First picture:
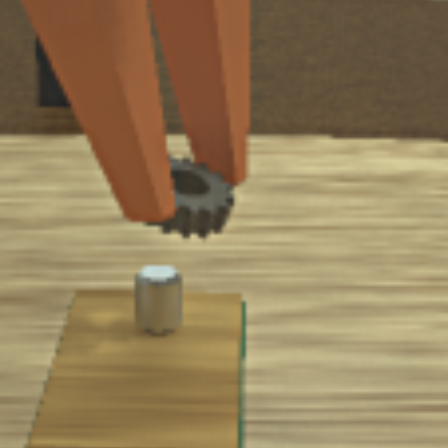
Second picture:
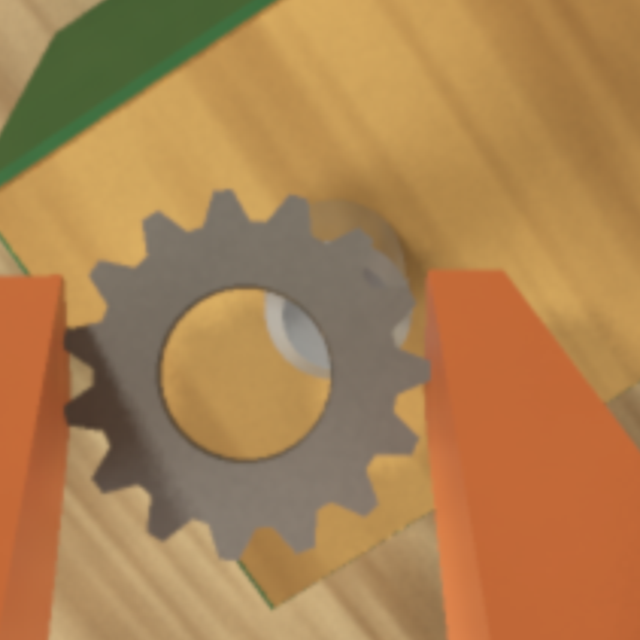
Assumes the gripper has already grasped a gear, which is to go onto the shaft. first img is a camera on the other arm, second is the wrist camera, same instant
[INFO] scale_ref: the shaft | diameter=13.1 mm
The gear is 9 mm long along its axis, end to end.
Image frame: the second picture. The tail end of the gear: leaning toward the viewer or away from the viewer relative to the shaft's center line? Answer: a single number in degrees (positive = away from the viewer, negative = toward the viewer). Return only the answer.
-19
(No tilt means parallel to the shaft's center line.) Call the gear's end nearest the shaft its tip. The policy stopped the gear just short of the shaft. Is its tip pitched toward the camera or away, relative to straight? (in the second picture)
Its tip is pitched away from the camera.
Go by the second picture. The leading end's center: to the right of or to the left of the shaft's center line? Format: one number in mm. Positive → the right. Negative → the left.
-8
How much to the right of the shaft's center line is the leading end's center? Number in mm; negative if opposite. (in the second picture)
-8
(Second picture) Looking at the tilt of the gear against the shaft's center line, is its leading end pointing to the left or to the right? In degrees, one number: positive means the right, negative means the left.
-1
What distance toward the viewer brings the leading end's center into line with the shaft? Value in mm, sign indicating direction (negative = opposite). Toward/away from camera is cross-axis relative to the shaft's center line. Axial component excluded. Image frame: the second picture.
-1
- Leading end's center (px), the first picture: (176, 209)
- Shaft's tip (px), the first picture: (158, 272)
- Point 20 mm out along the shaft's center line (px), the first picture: (158, 204)
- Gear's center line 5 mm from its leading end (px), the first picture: (181, 194)
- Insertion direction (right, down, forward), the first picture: [-0.01, 0.84, 0.54]
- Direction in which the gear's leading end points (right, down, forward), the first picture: [-0.26, 0.68, 0.68]
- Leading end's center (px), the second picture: (246, 373)
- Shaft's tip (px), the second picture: (339, 316)
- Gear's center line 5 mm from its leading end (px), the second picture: (245, 373)
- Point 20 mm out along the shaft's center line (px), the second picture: (345, 392)
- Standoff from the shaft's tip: 16 mm
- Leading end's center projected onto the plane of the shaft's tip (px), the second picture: (249, 312)
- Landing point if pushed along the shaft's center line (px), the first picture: (176, 263)
